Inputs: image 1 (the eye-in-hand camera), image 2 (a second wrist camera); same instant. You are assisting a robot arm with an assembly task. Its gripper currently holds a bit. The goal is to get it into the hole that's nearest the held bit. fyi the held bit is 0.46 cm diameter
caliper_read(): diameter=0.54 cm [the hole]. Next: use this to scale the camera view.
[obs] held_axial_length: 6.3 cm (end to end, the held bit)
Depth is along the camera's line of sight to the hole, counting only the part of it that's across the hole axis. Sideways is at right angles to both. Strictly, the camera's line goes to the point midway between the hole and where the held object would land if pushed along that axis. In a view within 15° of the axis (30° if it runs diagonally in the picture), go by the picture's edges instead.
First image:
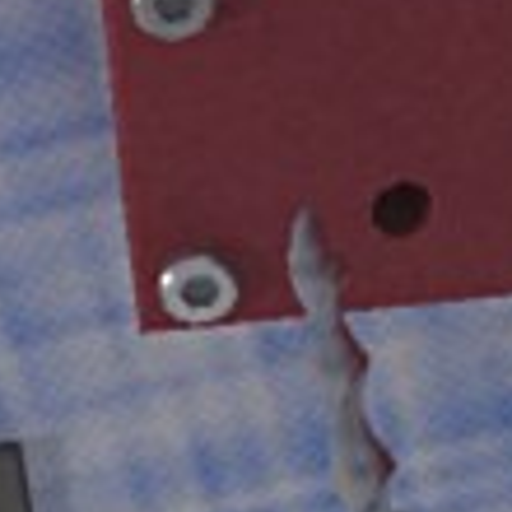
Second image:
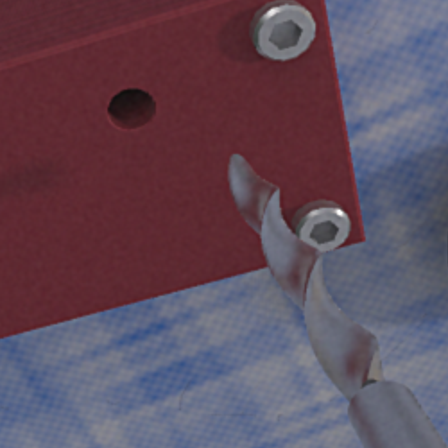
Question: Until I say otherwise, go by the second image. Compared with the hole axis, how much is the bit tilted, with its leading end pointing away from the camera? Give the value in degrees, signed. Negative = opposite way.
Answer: 6
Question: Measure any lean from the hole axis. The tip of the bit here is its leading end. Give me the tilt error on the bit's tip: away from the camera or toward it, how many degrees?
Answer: Away from the camera, 6°
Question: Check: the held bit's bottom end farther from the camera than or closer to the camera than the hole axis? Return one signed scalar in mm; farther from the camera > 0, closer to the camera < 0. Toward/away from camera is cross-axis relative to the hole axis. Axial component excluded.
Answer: 6
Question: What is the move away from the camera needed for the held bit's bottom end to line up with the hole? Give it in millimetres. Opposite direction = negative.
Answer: -6
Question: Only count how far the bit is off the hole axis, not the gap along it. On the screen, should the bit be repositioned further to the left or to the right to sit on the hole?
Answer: It should be repositioned further to the left.
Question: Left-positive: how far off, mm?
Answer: -8 mm
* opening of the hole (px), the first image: x=404, y=210
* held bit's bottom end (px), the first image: x=310, y=229
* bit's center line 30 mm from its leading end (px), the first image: x=368, y=482
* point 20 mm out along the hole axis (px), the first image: x=449, y=338
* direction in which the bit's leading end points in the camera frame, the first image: [0.01, -0.56, 0.83]
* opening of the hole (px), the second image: x=131, y=110
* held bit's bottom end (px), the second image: x=242, y=171
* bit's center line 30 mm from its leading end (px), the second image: x=353, y=360
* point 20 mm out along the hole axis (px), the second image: x=166, y=213
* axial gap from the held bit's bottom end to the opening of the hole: 10 mm
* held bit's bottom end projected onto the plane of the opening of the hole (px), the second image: x=217, y=124
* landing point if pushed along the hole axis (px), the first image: x=294, y=170
